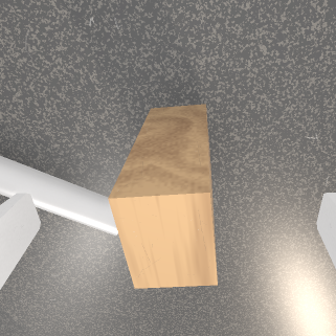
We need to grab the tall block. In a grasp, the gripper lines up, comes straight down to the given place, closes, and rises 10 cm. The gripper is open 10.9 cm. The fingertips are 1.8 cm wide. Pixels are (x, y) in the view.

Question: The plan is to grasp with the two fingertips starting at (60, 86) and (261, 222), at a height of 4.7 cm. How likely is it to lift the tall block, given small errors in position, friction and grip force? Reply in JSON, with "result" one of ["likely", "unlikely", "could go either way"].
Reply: {"result": "could go either way"}
